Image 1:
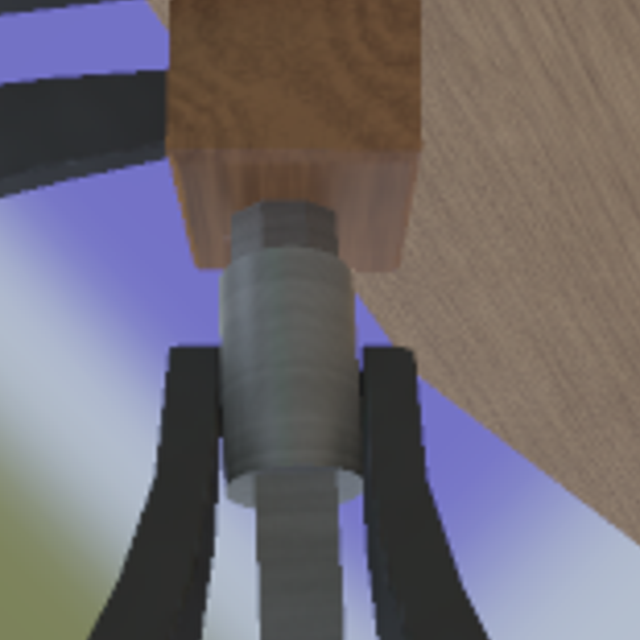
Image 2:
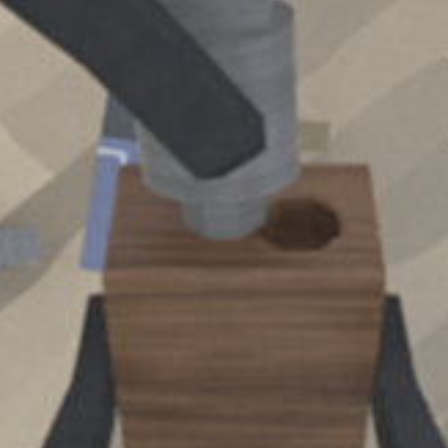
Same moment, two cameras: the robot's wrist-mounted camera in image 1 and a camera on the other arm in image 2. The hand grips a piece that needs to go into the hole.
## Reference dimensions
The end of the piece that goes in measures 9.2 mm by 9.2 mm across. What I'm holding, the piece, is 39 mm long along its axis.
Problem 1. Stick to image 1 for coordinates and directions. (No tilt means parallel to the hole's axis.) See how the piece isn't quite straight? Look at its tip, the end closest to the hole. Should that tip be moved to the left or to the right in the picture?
Right
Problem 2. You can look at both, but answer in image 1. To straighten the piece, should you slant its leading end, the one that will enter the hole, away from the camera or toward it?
toward
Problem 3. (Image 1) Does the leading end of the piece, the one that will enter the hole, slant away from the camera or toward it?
away
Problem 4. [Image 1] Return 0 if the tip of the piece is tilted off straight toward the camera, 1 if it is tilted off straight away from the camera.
1
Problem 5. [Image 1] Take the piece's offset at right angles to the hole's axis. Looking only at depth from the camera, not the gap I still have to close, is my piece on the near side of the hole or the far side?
It's on the near side.
